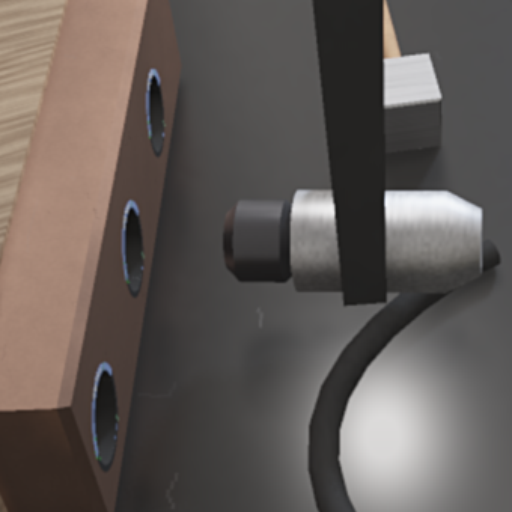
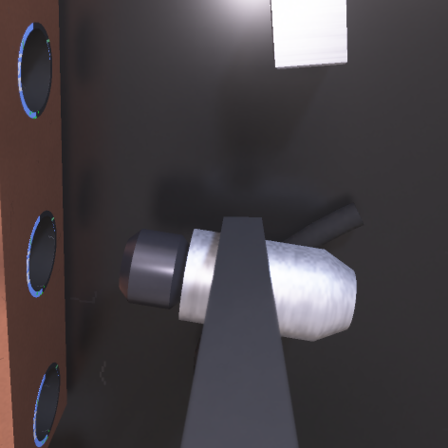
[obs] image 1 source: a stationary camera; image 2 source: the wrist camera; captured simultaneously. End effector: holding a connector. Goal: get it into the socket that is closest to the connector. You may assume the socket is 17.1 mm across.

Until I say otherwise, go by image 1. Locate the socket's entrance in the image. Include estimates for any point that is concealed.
(133,249)
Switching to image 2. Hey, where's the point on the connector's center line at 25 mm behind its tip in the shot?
(235,281)
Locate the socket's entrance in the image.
(42,253)
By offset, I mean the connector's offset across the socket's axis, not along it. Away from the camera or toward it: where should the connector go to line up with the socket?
Away from it
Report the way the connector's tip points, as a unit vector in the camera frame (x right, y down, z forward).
[-0.99, -0.16, 0.01]
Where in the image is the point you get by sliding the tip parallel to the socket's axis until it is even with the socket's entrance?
(40,256)
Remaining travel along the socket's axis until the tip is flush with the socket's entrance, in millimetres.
19 mm
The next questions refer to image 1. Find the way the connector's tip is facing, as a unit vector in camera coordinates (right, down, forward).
[-1.00, -0.01, 0.03]
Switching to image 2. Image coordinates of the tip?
(125,263)
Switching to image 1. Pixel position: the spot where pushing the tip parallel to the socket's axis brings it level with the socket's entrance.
(132,244)
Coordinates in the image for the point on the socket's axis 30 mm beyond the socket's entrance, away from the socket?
(283,243)
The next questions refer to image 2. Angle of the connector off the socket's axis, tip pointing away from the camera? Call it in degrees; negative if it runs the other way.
-1.2
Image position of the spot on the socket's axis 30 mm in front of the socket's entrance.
(173,264)
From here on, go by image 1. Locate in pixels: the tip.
(229,240)
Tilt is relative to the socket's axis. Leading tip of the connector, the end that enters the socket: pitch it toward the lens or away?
Toward the lens
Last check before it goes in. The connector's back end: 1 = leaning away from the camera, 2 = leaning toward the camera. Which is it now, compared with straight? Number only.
2
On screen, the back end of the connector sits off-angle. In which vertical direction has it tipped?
Down
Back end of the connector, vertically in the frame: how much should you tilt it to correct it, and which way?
2.4°, up
